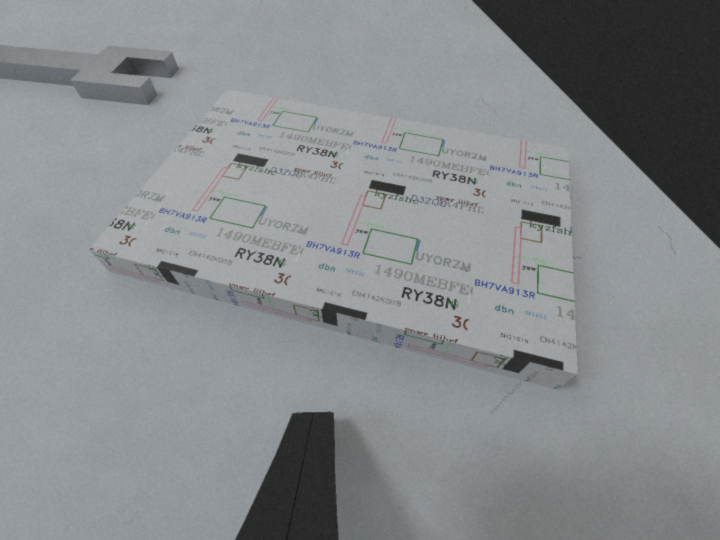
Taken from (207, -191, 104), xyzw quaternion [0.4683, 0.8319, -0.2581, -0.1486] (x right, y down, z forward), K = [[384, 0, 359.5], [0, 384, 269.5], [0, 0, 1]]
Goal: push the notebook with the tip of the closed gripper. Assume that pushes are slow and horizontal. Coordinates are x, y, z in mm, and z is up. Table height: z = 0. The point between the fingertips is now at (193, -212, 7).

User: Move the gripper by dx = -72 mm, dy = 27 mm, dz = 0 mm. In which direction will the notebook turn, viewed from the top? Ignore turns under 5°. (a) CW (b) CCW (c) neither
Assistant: b

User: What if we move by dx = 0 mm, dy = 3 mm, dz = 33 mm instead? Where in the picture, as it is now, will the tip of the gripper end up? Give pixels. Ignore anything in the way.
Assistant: (308, 384)

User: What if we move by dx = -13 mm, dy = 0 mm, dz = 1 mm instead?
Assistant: (342, 377)

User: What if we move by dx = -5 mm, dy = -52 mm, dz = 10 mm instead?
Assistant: (159, 291)

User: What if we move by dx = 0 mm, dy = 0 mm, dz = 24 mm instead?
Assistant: (302, 393)
